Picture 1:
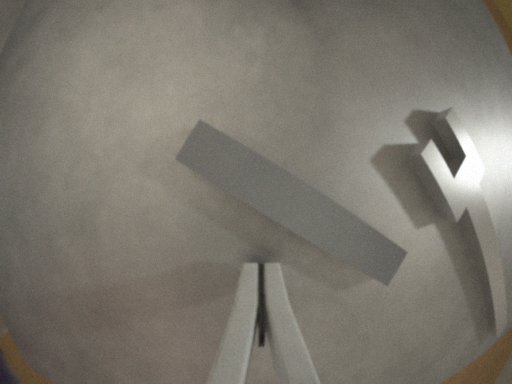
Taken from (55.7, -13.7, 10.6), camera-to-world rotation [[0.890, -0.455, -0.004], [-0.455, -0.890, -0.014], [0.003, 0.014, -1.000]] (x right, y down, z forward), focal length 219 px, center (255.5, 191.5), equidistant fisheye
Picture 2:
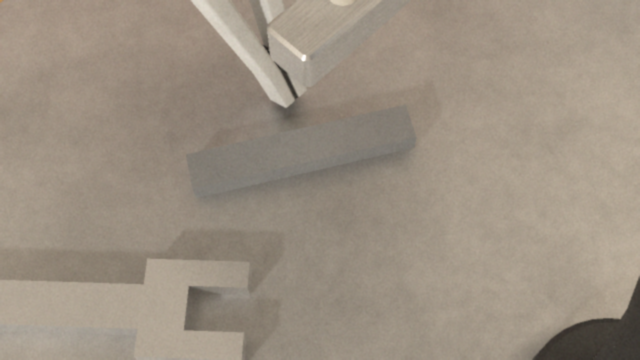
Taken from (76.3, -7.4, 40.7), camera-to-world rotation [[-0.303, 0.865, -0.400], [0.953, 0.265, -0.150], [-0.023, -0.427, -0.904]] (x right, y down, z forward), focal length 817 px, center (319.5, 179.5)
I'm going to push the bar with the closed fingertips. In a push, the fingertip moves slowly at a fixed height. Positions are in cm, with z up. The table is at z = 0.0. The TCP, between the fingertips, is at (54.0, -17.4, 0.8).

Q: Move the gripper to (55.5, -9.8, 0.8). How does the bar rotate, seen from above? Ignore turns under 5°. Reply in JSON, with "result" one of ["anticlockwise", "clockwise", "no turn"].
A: {"result": "clockwise"}
